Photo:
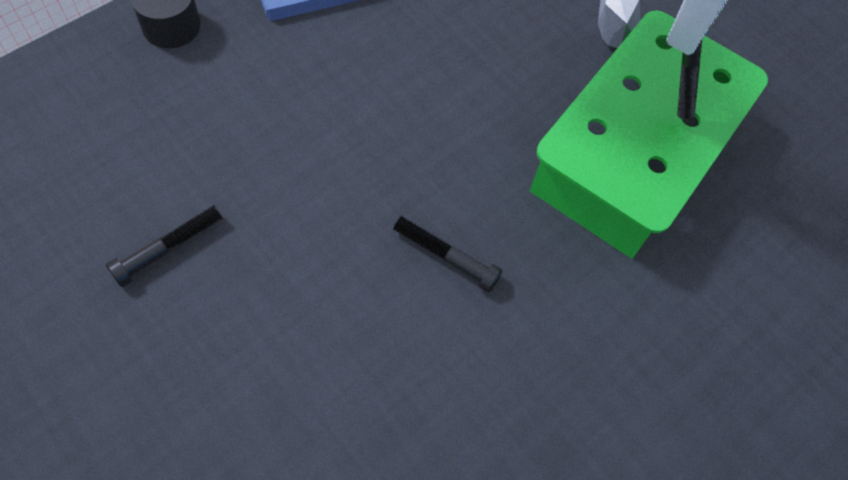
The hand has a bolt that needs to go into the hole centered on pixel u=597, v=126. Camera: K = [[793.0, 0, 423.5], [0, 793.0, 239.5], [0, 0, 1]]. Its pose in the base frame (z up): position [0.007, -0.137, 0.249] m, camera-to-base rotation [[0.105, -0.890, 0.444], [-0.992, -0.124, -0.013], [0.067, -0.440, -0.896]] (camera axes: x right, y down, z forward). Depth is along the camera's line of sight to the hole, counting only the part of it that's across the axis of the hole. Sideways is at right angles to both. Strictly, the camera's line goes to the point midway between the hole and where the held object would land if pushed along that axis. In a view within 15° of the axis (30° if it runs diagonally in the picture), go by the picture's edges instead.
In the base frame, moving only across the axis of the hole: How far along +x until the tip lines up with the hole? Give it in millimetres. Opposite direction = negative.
-6.3
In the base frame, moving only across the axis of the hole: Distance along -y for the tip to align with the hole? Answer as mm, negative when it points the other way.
-29.6
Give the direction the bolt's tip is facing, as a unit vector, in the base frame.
[-0.29, -0.25, -0.92]
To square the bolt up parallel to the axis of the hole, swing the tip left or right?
left
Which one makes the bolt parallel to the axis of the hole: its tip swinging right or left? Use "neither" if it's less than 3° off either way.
left
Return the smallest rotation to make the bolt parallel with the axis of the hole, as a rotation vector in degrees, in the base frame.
[15, -17, 0]
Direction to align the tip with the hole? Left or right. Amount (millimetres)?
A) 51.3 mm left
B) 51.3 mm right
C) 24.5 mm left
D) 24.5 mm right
C
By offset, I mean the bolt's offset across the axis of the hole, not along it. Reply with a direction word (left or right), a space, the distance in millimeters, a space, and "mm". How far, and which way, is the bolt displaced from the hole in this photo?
right 24.5 mm
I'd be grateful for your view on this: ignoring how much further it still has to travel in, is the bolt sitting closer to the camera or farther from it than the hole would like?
farther
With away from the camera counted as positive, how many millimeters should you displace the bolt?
-17.7 mm
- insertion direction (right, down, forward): [-0.07, 0.44, 0.90]
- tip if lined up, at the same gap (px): x=600, y=119
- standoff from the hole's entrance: 4.5 mm
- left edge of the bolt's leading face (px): x=677, y=113
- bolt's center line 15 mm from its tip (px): x=689, y=78
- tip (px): x=686, y=114
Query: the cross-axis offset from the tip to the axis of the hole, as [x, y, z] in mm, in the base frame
[-6.3, 29.6, 0.0]
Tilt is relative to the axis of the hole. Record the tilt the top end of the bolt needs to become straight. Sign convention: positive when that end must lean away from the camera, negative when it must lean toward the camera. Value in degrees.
-10°
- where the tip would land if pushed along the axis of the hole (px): x=681, y=122
